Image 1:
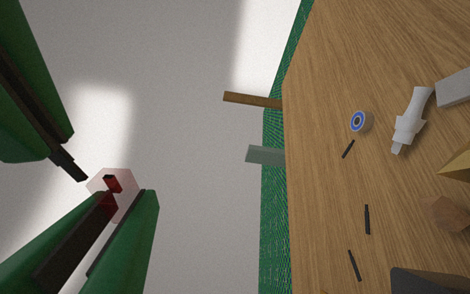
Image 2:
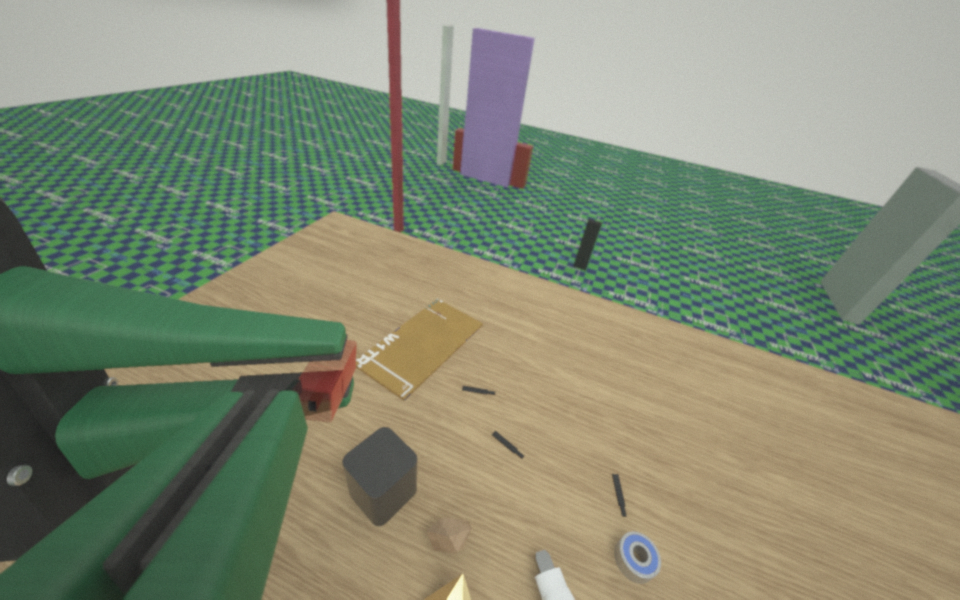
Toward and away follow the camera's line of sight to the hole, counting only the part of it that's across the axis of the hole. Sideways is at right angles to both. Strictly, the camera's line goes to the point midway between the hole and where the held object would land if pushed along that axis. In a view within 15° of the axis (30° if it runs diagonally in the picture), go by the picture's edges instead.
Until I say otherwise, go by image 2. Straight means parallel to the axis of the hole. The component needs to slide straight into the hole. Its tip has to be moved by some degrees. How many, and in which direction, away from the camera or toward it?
13 degrees, toward the camera.
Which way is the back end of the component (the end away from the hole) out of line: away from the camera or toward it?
Toward it
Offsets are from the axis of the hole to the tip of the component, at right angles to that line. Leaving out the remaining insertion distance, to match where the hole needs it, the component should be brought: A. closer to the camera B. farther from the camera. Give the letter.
B
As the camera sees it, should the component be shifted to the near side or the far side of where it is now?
the far side
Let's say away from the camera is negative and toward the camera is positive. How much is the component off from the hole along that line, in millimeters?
+5.7 mm
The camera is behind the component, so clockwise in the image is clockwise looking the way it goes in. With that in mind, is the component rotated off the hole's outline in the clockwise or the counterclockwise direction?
It's rotated off in the counterclockwise direction.
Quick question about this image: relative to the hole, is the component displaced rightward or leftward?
It's displaced leftward.
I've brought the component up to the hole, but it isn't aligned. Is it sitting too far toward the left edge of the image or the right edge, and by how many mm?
The left edge, 5.7 mm
